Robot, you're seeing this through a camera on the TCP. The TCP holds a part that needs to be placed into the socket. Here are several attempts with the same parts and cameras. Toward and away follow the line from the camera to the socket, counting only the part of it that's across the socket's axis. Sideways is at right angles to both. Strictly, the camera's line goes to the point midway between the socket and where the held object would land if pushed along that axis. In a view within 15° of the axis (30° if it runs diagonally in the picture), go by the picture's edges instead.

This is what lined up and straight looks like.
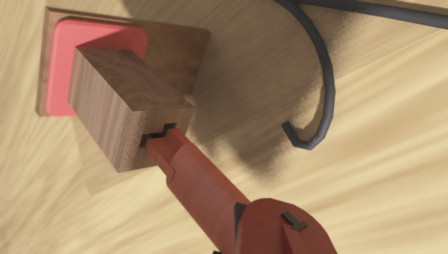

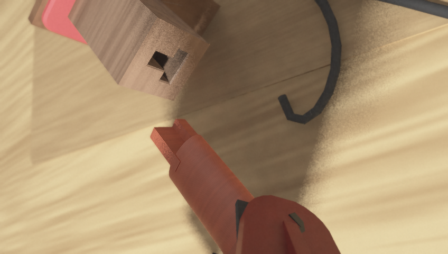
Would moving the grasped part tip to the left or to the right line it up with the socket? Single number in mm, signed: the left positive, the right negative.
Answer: -13.0

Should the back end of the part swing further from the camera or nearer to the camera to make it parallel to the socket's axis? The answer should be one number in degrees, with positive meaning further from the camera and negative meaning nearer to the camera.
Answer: 0.0
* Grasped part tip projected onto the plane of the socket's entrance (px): (149, 111)
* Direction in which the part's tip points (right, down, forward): [-0.57, -0.62, 0.54]

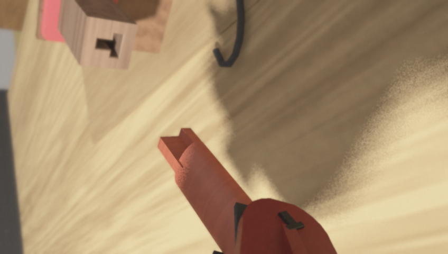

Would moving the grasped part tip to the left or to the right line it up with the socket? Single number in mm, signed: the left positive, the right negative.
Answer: -2.2

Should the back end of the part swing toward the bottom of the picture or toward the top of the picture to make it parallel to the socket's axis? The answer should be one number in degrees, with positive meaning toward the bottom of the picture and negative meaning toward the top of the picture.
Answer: 0.0
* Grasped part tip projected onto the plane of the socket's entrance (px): (105, 51)
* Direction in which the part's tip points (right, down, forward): [-0.53, -0.56, 0.64]

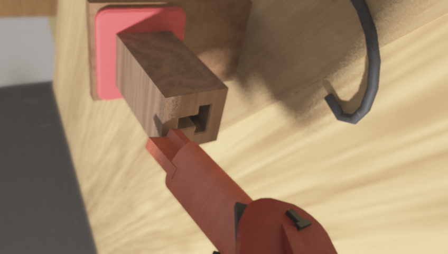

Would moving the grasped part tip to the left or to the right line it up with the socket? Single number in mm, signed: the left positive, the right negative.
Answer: -11.9
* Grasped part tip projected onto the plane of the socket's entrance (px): (158, 138)
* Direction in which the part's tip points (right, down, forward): [-0.61, -0.55, 0.57]

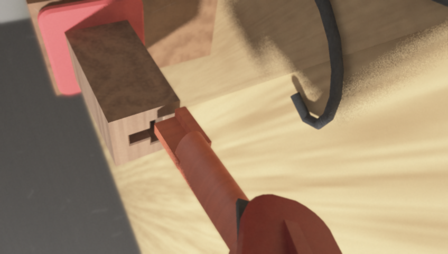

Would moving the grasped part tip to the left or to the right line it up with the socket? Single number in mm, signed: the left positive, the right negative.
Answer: +7.5

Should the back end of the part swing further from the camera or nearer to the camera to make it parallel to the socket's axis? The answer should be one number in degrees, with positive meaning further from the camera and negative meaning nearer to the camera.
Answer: +0.9
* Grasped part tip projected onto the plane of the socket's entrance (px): (164, 114)
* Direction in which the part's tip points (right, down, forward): [-0.53, -0.69, 0.49]

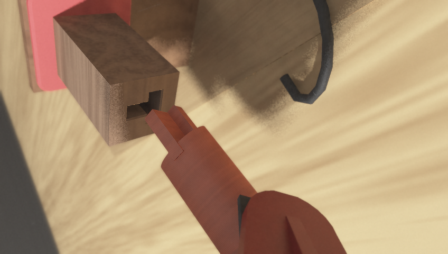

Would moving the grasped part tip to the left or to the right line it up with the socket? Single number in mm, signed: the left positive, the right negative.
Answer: +1.9

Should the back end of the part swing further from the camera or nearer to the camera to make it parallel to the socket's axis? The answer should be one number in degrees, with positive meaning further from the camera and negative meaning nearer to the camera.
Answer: -10.8
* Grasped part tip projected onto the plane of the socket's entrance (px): (145, 100)
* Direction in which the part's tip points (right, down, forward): [-0.59, -0.72, 0.37]

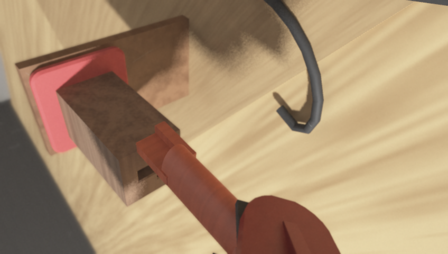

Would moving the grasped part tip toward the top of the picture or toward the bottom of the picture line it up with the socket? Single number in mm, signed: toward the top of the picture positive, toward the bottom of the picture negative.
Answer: -5.6

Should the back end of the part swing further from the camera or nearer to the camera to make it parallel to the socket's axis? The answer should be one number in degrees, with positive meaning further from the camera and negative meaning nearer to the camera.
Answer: -4.2
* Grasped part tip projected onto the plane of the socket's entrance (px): (149, 138)
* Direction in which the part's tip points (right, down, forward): [-0.66, -0.59, 0.47]

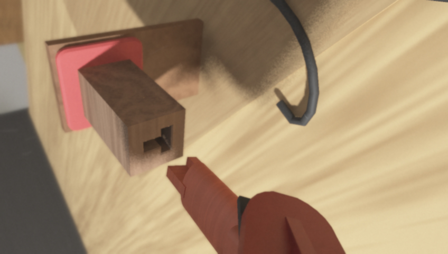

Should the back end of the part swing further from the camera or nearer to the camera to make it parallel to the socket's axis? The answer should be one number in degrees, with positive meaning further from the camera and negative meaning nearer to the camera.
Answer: +17.7
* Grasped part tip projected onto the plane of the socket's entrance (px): (162, 150)
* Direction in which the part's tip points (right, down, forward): [-0.48, -0.35, 0.81]
